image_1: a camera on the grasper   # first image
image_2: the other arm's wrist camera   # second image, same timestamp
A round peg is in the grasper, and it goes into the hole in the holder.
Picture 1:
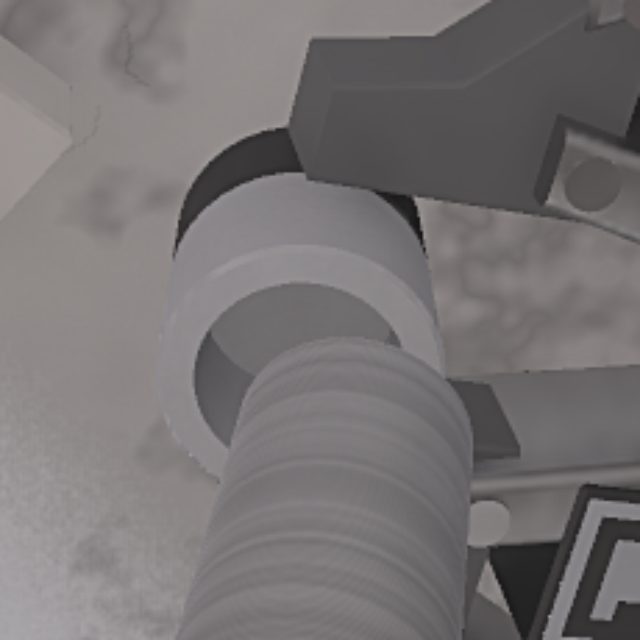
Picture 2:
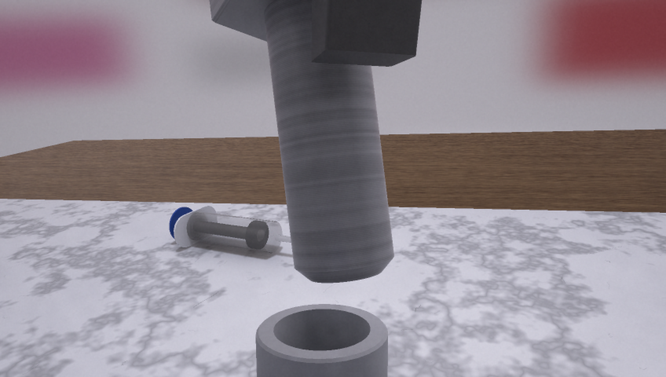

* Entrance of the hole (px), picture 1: [300, 379]
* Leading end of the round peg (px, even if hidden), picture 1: [358, 418]
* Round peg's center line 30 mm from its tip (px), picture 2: [321, 76]
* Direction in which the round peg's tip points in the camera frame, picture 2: [0.12, 0.99, 0.00]
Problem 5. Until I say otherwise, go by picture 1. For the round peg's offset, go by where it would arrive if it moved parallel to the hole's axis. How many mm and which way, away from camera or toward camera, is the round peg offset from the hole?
2.7 mm toward the camera.
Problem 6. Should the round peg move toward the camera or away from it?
away
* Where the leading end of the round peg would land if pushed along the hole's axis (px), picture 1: [352, 343]
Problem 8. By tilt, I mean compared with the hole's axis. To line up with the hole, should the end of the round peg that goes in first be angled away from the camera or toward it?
away
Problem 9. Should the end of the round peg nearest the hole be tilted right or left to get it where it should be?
left
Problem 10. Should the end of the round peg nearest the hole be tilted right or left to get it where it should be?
left
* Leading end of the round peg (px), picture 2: [345, 274]
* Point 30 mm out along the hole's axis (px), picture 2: [320, 137]
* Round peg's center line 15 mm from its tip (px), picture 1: [330, 583]
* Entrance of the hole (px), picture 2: [322, 327]
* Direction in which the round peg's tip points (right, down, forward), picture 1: [0.15, -0.36, 0.92]
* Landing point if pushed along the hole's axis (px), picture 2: [345, 335]
